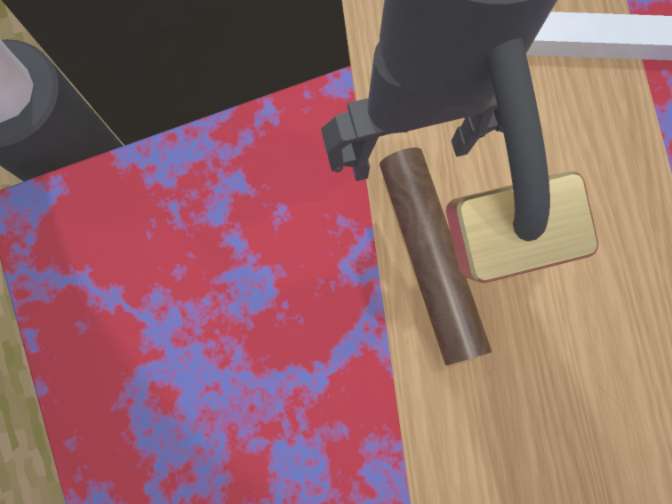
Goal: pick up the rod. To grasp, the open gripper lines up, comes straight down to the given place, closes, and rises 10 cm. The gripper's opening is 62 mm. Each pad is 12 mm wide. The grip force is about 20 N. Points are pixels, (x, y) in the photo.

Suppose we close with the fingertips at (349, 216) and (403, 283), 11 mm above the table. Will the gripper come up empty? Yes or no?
Yes
